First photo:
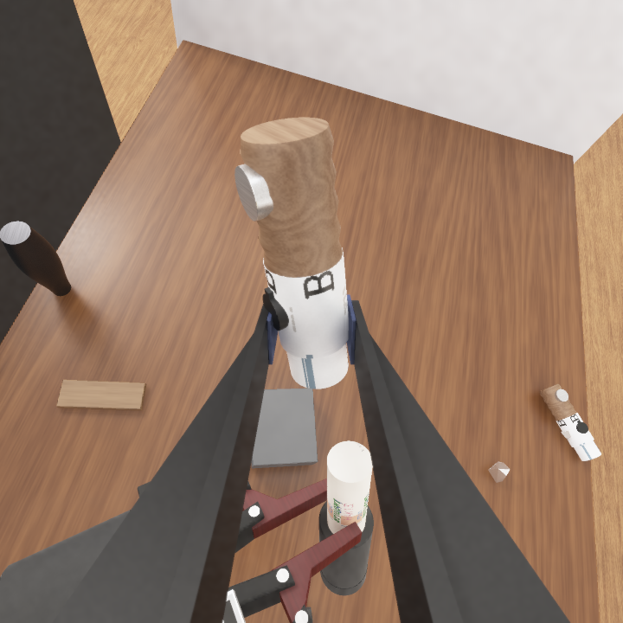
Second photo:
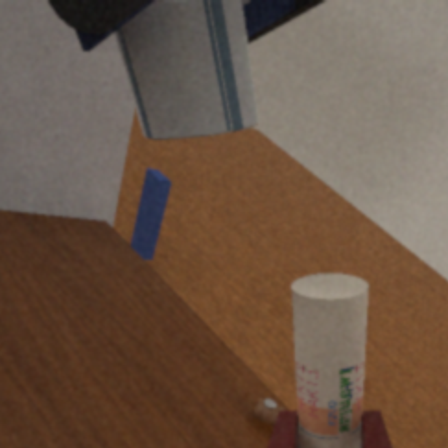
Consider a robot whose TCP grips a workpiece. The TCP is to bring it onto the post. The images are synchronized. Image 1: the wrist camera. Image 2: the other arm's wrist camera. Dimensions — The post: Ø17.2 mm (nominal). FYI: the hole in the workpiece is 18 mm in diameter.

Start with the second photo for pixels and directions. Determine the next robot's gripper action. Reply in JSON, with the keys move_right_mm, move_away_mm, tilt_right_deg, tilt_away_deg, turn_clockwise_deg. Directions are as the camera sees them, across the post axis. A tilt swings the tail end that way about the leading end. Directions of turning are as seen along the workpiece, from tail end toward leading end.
{"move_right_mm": 23.6, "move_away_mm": -3.5, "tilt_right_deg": 5, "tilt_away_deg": 3, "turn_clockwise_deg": 0}
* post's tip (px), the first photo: [349, 461]
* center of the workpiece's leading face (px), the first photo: [319, 367]
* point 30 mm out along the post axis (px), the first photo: [352, 412]
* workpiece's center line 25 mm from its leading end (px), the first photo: [311, 315]
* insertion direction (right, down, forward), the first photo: [0.03, 0.76, 0.65]
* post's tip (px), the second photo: [330, 285]
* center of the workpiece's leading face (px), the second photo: [202, 129]
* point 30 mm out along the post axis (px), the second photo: [330, 122]
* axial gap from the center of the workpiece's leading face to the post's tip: 29 mm
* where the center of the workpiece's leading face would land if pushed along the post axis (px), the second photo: [224, 284]
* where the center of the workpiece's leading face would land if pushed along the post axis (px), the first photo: [320, 414]
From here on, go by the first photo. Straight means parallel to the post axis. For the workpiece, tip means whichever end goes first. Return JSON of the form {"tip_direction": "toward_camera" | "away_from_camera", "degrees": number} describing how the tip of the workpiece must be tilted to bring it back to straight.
{"tip_direction": "away_from_camera", "degrees": 2}
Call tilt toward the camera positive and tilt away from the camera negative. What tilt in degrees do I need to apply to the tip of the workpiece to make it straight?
-2°
